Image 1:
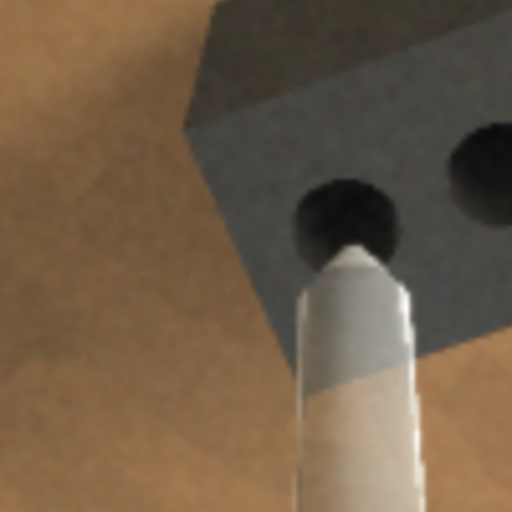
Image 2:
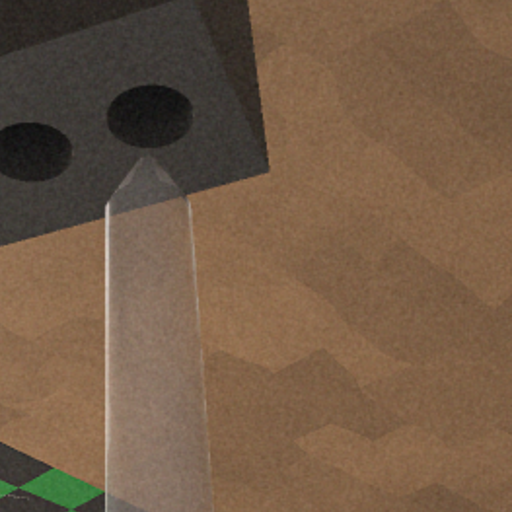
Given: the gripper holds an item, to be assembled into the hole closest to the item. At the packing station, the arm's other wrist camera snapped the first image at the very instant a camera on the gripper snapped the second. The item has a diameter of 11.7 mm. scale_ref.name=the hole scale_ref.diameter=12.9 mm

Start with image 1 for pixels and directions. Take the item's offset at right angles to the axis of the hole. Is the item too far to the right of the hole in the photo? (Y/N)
Y
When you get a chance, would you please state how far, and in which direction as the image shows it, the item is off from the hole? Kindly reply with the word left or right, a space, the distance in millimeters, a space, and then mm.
right 1 mm
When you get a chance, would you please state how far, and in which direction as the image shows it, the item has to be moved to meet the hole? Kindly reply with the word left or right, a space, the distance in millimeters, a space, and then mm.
left 1 mm
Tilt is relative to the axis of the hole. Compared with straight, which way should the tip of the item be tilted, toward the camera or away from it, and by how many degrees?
Away from the camera, 8°
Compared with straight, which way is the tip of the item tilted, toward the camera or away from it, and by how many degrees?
Toward the camera, 8°
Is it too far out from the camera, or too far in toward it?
Too far in toward the camera, 1 mm.
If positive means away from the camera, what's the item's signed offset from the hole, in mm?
-1 mm
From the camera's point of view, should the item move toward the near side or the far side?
Toward the far side.
